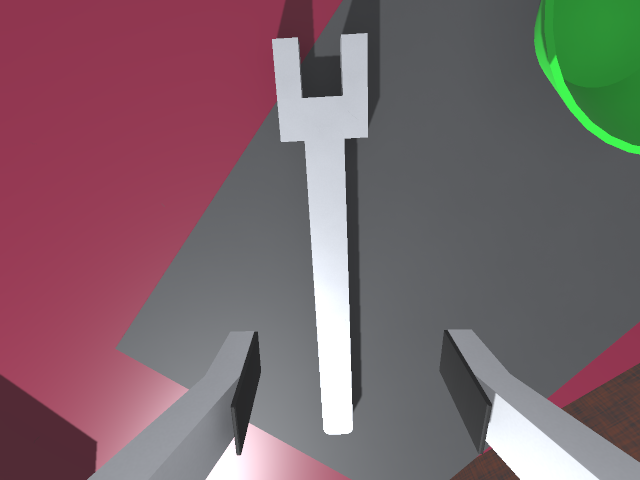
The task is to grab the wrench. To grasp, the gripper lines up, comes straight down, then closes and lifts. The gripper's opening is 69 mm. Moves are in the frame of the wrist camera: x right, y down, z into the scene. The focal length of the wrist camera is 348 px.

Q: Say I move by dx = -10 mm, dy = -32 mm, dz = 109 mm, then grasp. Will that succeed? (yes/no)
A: yes

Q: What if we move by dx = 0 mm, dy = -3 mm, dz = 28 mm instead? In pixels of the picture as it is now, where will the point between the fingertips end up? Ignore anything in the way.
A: (345, 324)

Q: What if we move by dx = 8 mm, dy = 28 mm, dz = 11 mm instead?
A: (367, 409)
